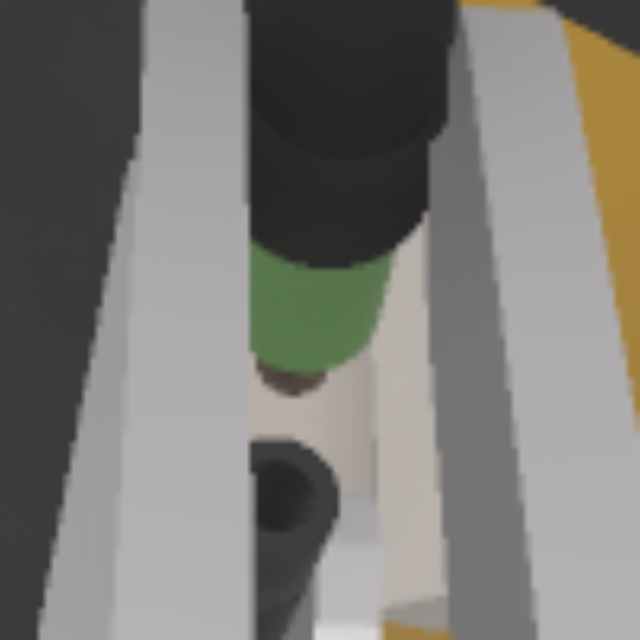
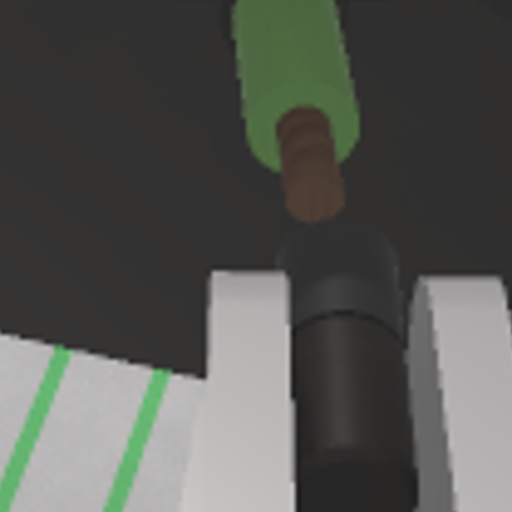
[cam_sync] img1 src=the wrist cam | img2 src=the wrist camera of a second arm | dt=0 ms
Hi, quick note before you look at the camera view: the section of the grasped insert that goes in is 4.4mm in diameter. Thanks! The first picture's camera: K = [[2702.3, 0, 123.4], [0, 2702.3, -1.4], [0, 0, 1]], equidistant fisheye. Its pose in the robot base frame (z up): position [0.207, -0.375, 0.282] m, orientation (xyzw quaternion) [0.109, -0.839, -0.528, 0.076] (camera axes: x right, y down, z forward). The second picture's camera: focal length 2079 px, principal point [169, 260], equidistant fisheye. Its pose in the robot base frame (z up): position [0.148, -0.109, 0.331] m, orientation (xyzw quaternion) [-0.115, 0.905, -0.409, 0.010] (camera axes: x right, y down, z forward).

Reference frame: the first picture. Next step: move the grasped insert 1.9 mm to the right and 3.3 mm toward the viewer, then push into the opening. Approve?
Not yet. Tilt the grasped insert's tail end 3° to the right and 2° away from the viewer, pivoting on its tip. Then make that move, and push it straight in.
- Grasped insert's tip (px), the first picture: [292, 363]
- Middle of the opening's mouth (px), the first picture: [276, 495]
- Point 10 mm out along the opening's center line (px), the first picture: [298, 438]
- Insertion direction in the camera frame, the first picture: [-0.08, 0.51, 0.86]
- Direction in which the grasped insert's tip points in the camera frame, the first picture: [-0.01, 0.50, 0.87]
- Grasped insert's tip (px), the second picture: [315, 200]
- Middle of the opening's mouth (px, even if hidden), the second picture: [335, 264]
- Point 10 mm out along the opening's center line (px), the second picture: [330, 182]
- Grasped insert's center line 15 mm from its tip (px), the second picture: [297, 90]
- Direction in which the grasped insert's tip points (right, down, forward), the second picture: [0.04, 0.61, -0.79]
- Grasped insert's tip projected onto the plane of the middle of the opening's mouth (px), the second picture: [320, 306]
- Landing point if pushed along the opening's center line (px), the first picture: [265, 441]
